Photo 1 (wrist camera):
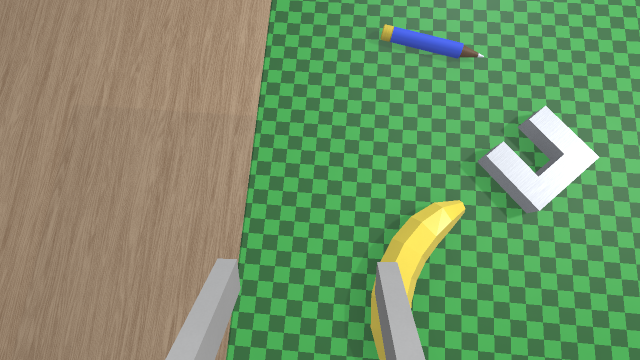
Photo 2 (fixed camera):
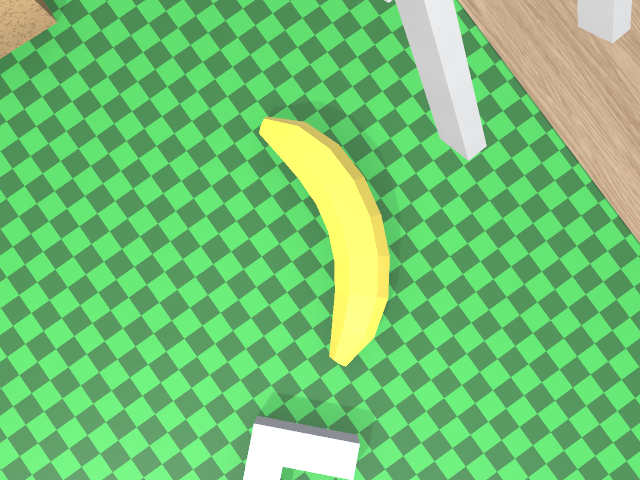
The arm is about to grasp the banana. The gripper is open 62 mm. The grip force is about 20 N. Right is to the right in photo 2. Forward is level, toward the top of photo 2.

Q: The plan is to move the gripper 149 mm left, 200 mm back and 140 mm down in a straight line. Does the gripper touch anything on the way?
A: No.
